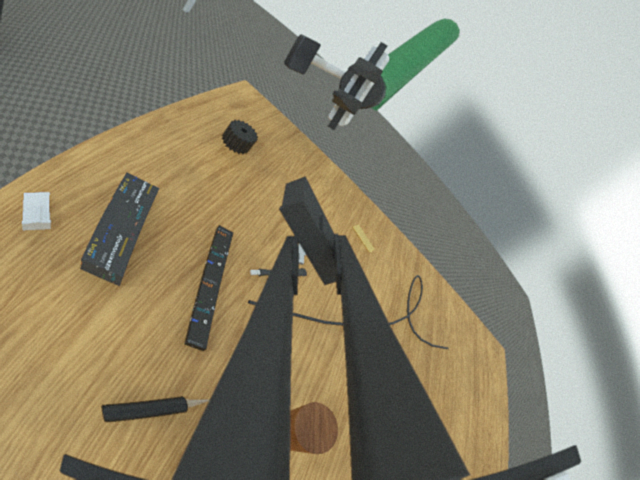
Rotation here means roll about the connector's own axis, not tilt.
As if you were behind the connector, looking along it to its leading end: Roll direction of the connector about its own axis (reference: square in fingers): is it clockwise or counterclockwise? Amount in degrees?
Counterclockwise, 23°
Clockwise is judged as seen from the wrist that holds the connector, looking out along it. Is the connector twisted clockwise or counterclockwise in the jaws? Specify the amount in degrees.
Counterclockwise, 23°
